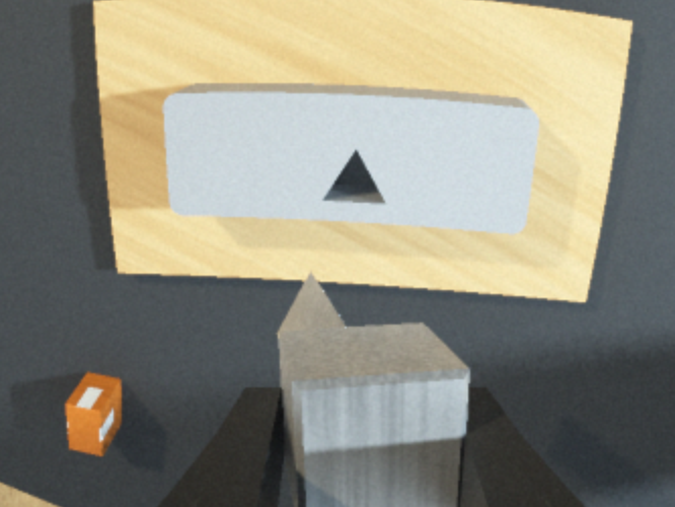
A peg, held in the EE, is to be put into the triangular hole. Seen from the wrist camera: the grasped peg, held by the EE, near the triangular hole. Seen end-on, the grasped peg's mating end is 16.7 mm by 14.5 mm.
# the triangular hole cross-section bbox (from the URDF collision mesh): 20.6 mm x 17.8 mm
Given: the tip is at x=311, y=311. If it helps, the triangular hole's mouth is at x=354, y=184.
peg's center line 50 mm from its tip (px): x=347, y=384
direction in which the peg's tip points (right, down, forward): [-0.17, -0.36, 0.92]
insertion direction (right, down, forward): [0.08, -0.56, 0.82]
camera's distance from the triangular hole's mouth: 22.1 cm
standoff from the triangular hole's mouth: 68.3 mm
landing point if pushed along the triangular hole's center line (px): x=339, y=215
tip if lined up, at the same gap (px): x=332, y=270
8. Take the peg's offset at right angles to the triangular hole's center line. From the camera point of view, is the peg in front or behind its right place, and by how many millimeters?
Behind, 11.5 mm
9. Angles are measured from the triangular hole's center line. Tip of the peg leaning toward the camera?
No
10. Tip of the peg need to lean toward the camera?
Yes
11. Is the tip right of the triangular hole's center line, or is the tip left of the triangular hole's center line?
left
